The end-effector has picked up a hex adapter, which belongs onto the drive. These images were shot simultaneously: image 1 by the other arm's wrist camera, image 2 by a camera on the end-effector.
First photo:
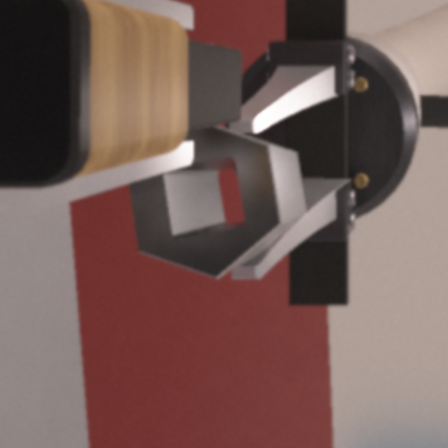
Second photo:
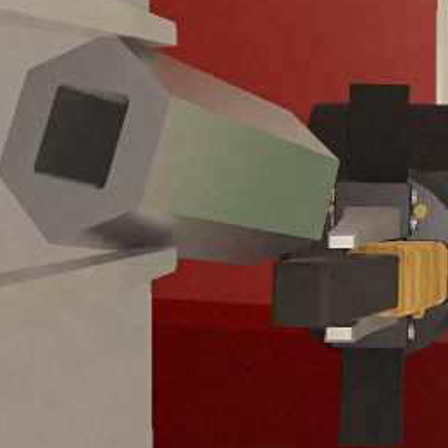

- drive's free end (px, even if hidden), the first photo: [207, 85]
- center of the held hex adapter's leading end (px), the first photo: [204, 197]
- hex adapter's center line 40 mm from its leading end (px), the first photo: [241, 193]
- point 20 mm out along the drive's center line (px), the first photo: [233, 85]
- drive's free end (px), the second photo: [297, 295]
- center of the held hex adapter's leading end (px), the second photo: [272, 187]
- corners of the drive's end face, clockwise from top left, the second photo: [274, 266], [322, 268], [320, 324], [272, 321]
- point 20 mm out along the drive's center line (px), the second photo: [243, 305]
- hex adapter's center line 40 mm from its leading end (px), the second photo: [127, 147]
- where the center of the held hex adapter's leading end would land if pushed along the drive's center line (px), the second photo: [290, 189]
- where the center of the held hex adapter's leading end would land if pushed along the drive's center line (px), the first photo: [193, 203]

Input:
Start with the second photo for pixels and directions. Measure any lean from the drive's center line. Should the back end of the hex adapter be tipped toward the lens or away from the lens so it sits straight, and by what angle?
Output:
Toward the lens, 2°

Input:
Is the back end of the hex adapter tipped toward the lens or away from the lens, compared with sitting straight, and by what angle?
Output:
Away from the lens, 2°

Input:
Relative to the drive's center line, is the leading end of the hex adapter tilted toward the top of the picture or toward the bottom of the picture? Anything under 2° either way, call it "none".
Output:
down

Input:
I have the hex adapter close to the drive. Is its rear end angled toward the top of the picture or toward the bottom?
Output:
Top

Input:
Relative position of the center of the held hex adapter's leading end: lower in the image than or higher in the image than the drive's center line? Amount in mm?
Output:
higher, 20.8 mm

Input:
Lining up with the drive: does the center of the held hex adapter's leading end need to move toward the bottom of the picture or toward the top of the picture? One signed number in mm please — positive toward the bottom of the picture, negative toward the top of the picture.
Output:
20.8

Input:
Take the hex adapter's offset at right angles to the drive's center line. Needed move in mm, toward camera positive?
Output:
0.7 mm

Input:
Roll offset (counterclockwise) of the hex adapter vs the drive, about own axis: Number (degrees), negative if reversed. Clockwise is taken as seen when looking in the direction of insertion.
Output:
-10

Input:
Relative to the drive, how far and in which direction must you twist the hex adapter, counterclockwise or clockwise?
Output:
Twist it 10° counterclockwise.

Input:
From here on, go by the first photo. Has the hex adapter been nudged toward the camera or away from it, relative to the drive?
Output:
Away from it

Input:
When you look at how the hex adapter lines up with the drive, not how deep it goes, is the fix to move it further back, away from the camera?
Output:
No
